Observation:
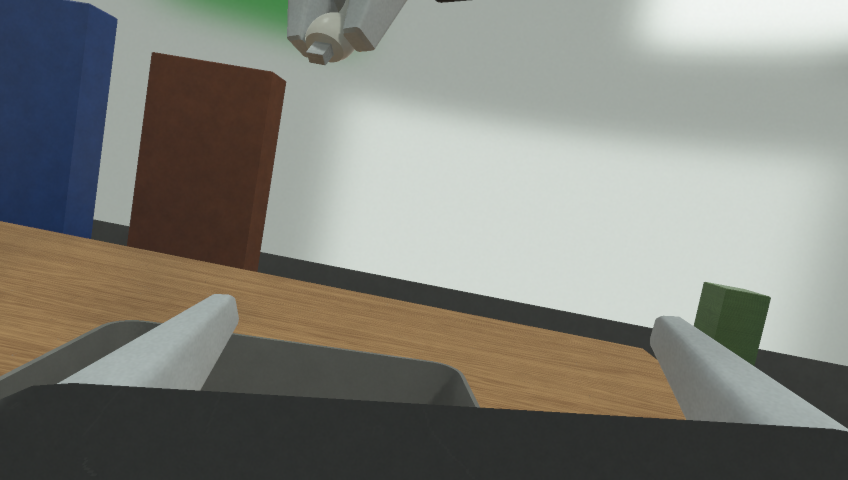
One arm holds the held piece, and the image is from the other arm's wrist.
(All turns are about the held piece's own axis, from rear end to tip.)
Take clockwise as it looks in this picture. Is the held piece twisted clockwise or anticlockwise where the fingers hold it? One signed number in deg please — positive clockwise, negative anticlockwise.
16
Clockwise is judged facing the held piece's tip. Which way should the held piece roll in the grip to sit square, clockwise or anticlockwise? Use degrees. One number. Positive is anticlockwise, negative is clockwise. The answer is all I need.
16
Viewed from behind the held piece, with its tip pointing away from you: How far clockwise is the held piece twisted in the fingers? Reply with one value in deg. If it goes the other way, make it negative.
-16
